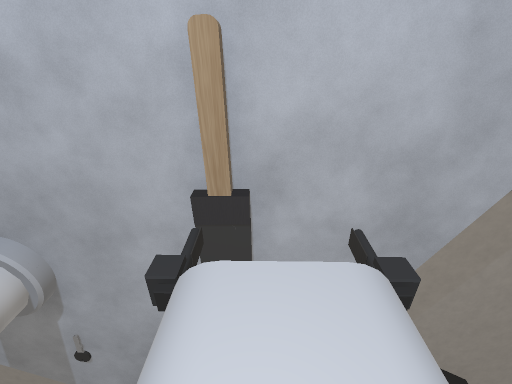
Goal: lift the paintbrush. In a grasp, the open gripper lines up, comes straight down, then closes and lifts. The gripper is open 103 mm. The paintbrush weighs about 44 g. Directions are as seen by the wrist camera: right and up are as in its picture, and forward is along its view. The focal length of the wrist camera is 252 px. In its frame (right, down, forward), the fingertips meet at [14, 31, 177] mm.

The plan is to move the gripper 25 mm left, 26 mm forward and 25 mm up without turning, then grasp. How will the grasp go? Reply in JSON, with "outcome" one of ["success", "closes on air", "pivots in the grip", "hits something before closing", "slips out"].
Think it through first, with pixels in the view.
Open fingertips: [178, 198] and [306, 199]
Their height above the table: 6 mm
Way in: clear.
The fingers overlap it by 7 mm from their tips.
Width at the pads: 46 mm
Once gripped, the pads press on it head-on.
Weight: about 44 g
Center of mass: [220, 189], 8 mm horizontally from the middle of where it's gripped
The pads can hold that.
Answer: {"outcome": "success"}
